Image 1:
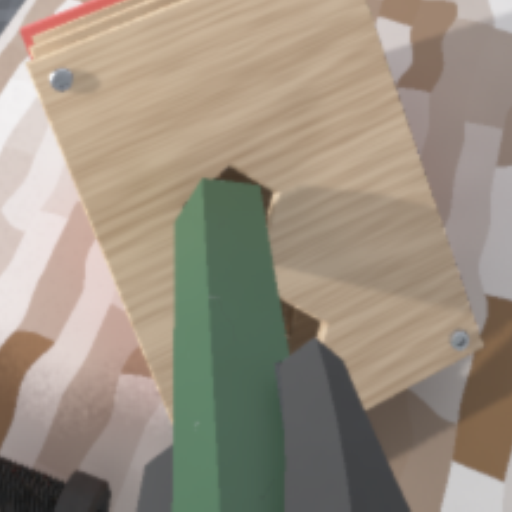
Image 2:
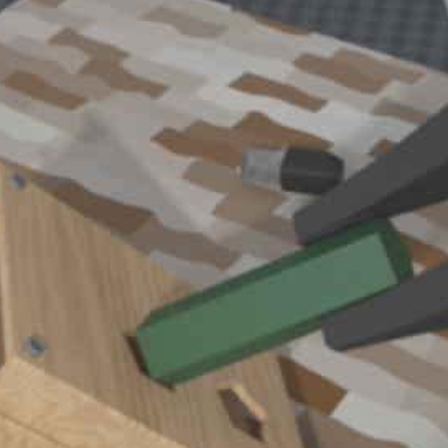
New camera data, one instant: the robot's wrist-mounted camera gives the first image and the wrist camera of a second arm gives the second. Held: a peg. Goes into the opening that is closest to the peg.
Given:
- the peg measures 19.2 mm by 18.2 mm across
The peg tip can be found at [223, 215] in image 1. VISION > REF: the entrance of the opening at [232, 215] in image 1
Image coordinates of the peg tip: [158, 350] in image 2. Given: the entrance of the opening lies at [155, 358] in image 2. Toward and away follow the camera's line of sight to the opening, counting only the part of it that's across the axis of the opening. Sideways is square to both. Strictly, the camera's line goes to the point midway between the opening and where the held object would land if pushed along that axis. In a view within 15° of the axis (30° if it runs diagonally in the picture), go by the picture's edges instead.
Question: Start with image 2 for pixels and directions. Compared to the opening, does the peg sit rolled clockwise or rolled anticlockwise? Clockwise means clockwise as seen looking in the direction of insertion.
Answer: Anticlockwise

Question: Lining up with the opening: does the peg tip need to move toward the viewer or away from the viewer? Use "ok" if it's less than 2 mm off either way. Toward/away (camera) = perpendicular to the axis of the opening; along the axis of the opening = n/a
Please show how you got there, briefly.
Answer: Image 2: tip at [158, 350], opening at [155, 358]
Image 1: tip at [223, 215], opening at [232, 215]
Let g be the gap along the axis, d the offset away from image 2's camera, and s the offset downward in image 2
s ≈ -1.0 mm
In image 2 it looks 2.0 mm out along the axis: 0.9 g + 0.44 d = 2.0
In image 1 it looks -1.7 mm across the axis (right is positive): 0.71 d - 0.7 s = -1.7
Solving: g = 3.9 mm, d = -3.4 mm
So: Away

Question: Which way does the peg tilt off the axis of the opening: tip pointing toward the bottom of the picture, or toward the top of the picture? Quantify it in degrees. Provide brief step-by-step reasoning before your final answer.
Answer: Tip at [158, 350]
50 mm back along its center line: [340, 277]
If it were straight, that would be at [309, 221]
The difference has a component of 62.8 px toward the bottom of the picture
At about 4.39 px/mm, that's 62.8 / 4.39 = 14.3 mm
Its rear end leans asin(14.3 / 50) = 17° that way, so its tip points toward the top of the picture
So: 17 deg up
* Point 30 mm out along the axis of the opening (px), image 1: [273, 291]
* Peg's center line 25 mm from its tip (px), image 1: [232, 313]
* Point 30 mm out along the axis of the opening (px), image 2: [242, 284]
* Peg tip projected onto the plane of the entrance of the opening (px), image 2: [147, 359]
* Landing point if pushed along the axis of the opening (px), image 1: [219, 207]
